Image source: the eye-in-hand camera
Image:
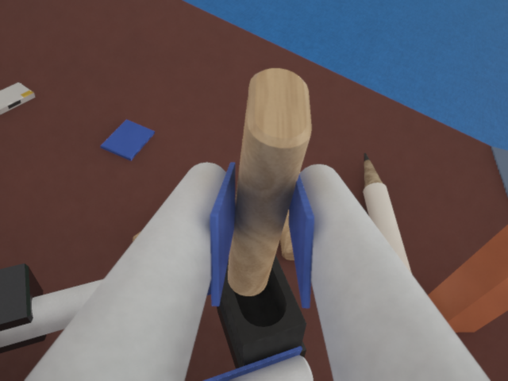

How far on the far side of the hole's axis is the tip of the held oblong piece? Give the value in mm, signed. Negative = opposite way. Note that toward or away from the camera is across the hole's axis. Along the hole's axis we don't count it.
2.0
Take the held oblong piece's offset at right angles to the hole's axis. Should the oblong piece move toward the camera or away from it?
toward
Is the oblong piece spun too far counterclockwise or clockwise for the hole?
Clockwise
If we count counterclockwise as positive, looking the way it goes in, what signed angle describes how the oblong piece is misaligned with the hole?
-21.3°
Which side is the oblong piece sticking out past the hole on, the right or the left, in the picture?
left
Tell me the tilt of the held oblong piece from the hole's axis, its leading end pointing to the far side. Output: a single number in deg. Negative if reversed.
0.4
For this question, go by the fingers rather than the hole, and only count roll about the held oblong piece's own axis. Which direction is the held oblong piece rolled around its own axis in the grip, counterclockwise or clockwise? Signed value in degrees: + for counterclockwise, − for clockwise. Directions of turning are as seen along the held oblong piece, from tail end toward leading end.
0.0
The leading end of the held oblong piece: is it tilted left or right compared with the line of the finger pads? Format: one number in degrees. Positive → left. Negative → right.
6.4
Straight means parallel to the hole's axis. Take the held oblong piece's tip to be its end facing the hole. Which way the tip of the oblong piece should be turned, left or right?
It should be turned to the right.
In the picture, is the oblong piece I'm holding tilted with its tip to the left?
Yes
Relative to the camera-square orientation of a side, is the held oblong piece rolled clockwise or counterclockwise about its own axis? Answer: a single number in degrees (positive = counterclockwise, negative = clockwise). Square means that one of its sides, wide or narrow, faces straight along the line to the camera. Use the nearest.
8.1
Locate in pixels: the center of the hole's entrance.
[257, 289]
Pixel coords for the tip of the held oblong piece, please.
[247, 263]
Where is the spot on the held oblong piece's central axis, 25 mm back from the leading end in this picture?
[256, 217]
